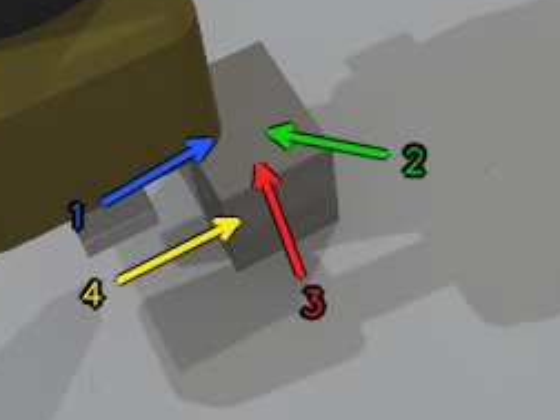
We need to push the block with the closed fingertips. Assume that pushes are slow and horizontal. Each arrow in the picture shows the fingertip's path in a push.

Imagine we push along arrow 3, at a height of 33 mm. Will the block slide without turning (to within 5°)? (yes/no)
yes

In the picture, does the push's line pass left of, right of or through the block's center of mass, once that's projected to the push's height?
Through it

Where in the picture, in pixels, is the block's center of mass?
(249, 156)

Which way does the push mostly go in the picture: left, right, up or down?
up

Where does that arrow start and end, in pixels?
From (300, 275) to (259, 166)
